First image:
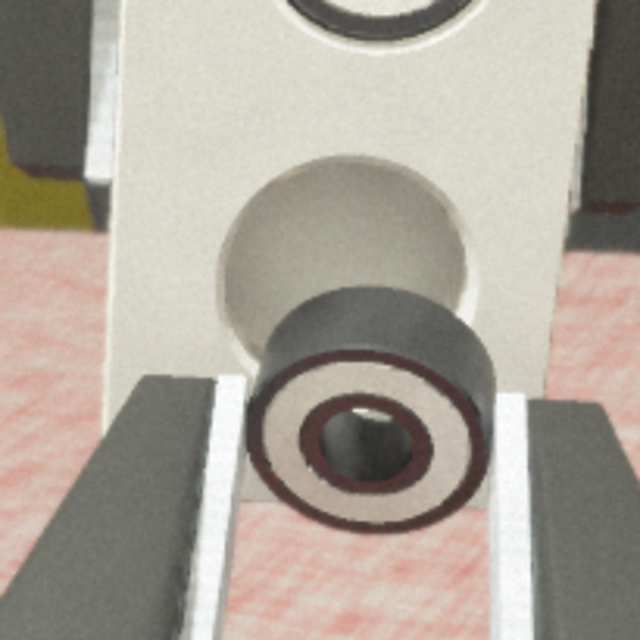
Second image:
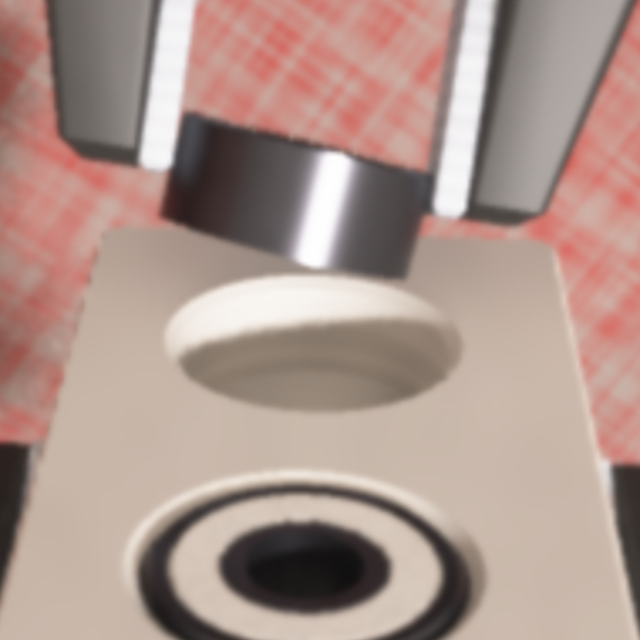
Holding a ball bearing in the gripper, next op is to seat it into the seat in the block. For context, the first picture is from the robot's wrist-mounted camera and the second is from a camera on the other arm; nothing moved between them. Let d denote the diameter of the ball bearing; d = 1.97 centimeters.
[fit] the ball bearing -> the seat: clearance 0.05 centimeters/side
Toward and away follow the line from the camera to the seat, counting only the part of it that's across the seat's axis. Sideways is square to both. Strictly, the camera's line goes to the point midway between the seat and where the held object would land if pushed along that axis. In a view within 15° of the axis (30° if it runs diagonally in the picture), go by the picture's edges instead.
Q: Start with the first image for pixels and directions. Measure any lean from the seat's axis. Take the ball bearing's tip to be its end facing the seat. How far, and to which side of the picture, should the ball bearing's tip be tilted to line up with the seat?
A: 20° to the left
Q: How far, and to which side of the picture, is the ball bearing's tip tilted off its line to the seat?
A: 20° to the right
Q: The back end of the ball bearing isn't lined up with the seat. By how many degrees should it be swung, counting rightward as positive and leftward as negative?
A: +20°
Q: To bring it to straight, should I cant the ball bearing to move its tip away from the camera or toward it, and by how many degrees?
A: Tip away from the camera, 13°
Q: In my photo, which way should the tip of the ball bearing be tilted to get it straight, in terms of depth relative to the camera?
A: Away from the camera
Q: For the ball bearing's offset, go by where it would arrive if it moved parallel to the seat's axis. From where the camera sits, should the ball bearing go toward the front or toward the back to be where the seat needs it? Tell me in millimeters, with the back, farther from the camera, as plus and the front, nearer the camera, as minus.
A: -7 mm
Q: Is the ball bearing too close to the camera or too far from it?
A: Too far
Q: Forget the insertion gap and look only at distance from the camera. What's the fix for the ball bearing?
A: Move it toward the camera.
